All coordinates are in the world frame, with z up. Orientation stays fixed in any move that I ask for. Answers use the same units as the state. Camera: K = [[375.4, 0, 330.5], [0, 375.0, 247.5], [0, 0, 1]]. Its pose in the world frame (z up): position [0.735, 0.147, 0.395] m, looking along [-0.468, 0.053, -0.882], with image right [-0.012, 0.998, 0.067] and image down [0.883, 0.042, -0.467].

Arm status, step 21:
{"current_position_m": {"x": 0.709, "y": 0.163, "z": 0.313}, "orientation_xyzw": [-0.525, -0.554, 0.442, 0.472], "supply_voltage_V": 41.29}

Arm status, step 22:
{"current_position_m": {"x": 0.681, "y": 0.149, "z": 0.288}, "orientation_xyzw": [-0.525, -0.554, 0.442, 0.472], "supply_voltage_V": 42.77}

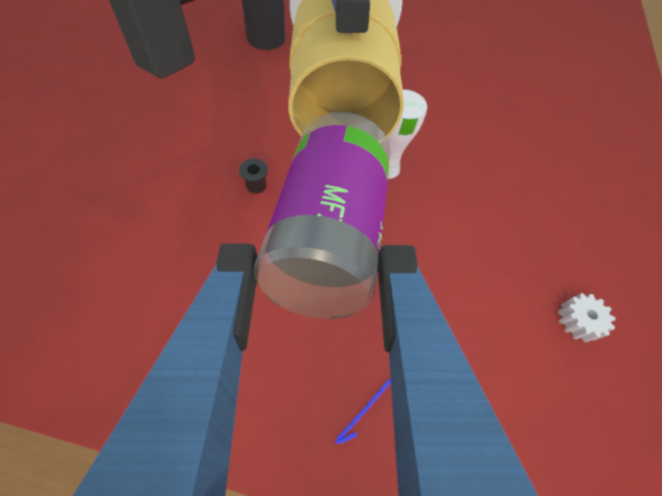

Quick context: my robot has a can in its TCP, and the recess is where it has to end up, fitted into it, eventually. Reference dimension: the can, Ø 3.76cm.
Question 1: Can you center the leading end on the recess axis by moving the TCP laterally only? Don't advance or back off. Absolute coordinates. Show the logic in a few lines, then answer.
Now at {"x": 0.681, "y": 0.149, "z": 0.288}
Move by {"x": -0.001, "y": 0.000, "z": 0.009}
x: 0.681 - 0.001 = 0.680
y: 0.149 + 0.000 = 0.149
z: 0.288 + 0.009 = 0.297
=> {"x": 0.680, "y": 0.149, "z": 0.297}
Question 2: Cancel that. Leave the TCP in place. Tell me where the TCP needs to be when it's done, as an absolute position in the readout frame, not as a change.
{"x": 0.681, "y": 0.149, "z": 0.288}
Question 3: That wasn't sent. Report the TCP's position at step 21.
{"x": 0.709, "y": 0.163, "z": 0.313}
